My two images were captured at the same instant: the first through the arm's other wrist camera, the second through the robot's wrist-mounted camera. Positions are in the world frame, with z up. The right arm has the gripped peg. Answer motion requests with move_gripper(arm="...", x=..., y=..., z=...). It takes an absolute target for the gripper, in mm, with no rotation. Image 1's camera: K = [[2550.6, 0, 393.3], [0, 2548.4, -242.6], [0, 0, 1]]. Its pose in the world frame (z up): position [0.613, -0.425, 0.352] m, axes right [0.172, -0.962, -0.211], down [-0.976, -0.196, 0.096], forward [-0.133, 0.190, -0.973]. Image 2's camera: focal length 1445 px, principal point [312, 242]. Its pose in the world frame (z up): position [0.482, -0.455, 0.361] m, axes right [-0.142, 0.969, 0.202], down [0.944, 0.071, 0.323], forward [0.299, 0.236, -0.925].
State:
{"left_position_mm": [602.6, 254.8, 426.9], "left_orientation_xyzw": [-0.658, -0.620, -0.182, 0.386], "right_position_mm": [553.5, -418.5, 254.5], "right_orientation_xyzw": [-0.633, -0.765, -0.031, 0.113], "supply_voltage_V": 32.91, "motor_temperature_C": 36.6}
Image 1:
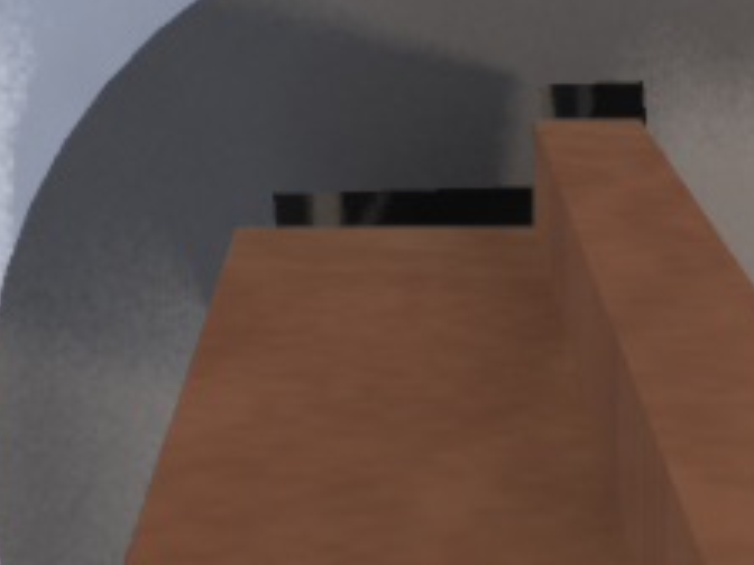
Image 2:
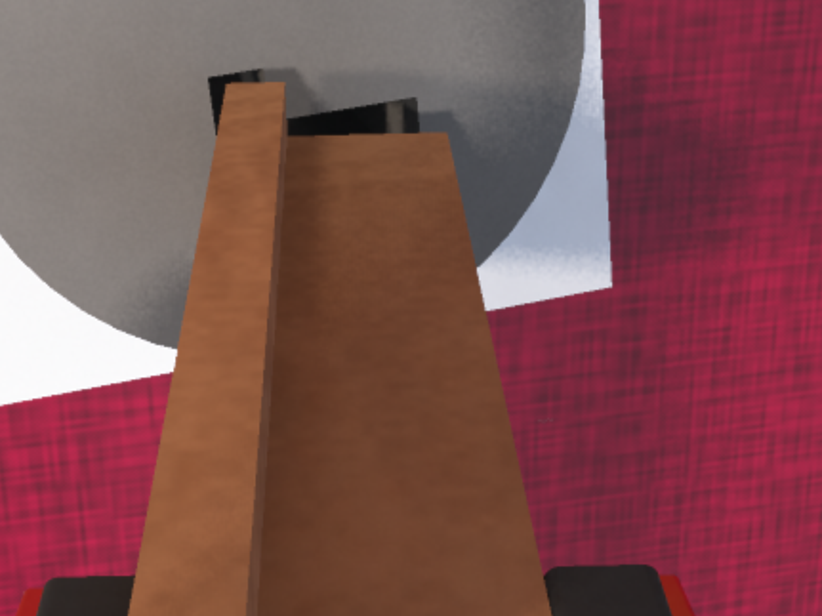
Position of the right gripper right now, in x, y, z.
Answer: [553.5, -418.5, 254.5]
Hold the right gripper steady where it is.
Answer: move_gripper(arm="right", x=553.5, y=-418.5, z=254.5)
